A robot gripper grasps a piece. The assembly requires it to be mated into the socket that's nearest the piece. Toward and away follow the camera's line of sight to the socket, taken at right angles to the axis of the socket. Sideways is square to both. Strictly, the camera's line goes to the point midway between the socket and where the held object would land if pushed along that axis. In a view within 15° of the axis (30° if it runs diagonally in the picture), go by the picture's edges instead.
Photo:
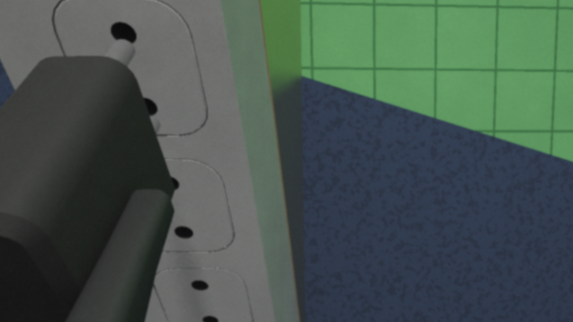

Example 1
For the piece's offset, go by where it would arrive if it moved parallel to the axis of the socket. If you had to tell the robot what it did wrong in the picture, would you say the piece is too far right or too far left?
I'd say it's too far right.

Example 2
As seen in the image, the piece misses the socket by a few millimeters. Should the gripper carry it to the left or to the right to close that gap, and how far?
To the left, 2 mm

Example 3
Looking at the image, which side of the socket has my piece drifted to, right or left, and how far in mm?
Right, 2 mm

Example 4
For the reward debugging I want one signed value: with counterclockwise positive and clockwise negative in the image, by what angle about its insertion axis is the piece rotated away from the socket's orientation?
2°

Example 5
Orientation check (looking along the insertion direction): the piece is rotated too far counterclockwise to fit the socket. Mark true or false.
True
